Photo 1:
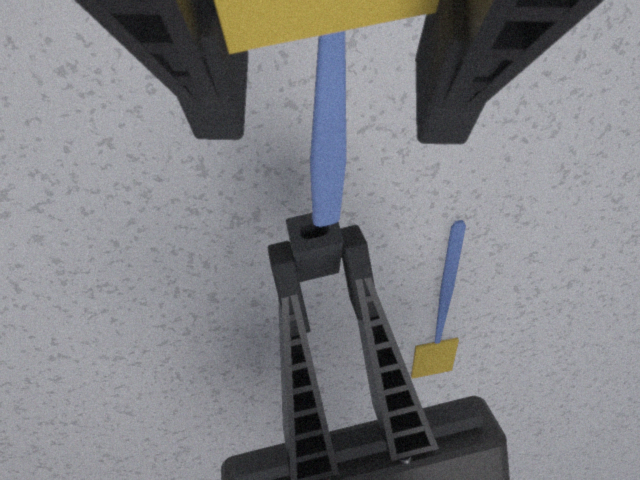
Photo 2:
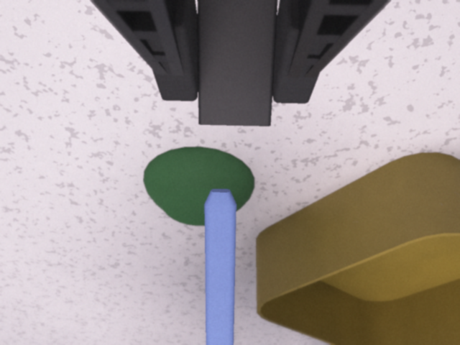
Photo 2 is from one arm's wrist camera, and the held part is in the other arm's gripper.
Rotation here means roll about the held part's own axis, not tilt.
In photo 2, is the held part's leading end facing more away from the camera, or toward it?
toward

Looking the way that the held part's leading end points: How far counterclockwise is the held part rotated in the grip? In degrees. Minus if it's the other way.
14

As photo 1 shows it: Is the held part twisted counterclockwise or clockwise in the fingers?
counterclockwise
